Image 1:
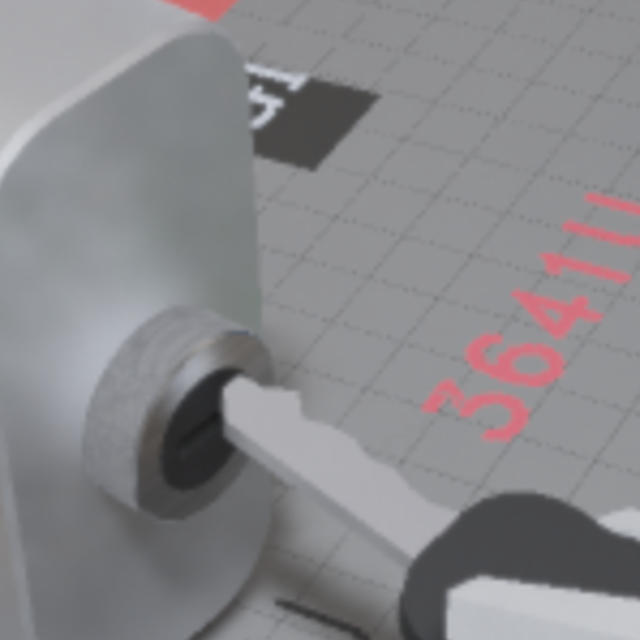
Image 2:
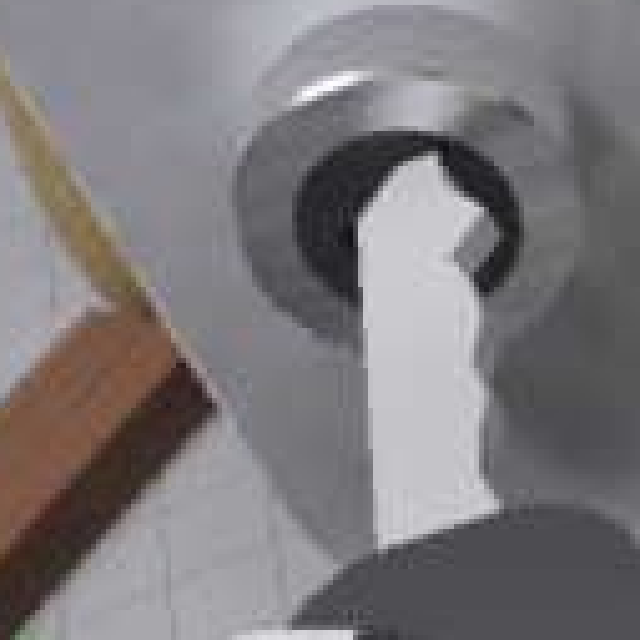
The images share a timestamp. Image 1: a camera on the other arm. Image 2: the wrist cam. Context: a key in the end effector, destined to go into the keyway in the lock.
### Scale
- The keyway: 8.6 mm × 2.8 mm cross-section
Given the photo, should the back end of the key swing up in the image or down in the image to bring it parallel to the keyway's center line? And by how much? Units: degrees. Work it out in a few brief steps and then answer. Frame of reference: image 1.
Tip at [230, 389]
30 mm back along its center line: [461, 557]
If it were straight, that would be at [465, 514]
The difference has a component of 40.0 px down in the image
At about 10.29 px/mm, that's 40.0 / 10.29 = 3.9 mm
Its back end leans asin(3.9 / 30) = 7° that way, so its tip points up in the image
So: 7° up
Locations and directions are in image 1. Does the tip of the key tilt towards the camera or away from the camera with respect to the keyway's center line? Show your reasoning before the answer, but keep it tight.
If it were straight, the key would be seen about 58° from end-on
It's seen about 69° from end-on
Its back end leans 69 - 58 = 11° away from the camera, so its tip points towards the camera
So: Towards
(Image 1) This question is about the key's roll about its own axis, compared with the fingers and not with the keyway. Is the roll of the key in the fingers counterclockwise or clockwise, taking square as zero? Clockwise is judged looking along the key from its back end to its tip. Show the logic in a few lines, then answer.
Across its tip, its midline runs from [222, 396] to [238, 383]
Square in the fingers, that would run from [223, 393] to [237, 386]
So it's rolled about 23° counterclockwise
So: Counterclockwise
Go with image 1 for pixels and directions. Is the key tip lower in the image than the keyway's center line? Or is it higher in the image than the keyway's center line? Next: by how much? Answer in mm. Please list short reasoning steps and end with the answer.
Tip at [230, 389], keyway at [206, 428]
Gap along the axis ≈ 1.0 mm
Pushed straight in, it lands at [223, 386]
Its miss has a component of 45.6 px up in the image
Scale that way ≈ 9.59 px/mm
Offset = 45.6 / 9.59 = 4.8 mm
So: 4.8 mm higher
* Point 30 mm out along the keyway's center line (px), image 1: [437, 555]
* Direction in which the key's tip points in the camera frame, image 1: [-0.70, -0.57, 0.44]
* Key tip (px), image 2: [426, 173]
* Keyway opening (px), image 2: [408, 228]
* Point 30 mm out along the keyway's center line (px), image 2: [379, 564]
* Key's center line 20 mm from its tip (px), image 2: [448, 438]
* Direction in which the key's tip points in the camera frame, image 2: [-0.10, -0.87, 0.49]
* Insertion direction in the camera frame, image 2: [0.00, -0.75, 0.66]
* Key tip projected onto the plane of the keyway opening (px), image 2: [427, 164]
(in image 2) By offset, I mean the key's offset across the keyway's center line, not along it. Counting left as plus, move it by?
0.8 mm
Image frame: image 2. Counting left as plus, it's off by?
-0.8 mm
